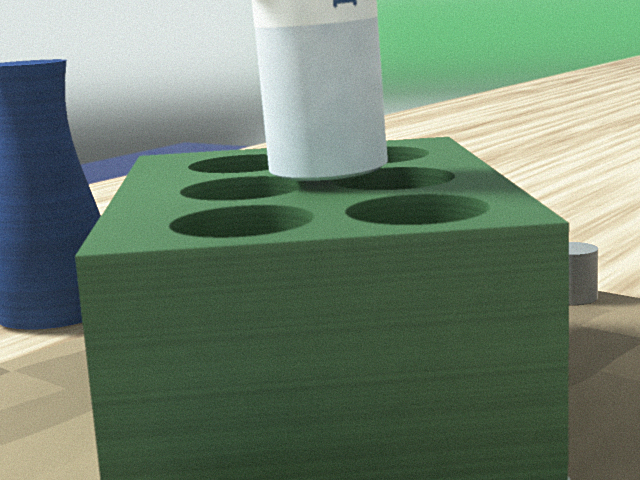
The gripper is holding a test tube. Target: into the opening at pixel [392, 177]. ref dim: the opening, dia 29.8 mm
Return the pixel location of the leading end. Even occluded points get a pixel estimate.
(328, 169)
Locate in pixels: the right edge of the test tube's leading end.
(382, 164)
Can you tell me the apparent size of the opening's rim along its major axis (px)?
124 px
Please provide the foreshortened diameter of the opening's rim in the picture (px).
23 px
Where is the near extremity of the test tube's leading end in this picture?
(327, 179)
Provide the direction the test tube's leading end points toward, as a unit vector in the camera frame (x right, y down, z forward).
[0.09, 0.96, 0.25]
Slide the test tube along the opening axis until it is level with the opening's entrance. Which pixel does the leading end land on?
(329, 181)
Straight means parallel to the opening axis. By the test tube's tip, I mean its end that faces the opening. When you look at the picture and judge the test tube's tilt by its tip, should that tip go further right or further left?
The tip should go further left.
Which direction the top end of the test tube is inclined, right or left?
It is inclined to the left.
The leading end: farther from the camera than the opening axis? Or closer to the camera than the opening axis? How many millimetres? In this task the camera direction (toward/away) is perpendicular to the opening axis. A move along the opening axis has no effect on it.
closer, 1 mm
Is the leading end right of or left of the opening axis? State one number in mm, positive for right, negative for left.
-15
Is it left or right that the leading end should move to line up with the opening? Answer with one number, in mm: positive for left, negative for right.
-15
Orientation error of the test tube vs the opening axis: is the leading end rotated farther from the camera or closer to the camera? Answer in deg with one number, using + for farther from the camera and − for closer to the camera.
+1
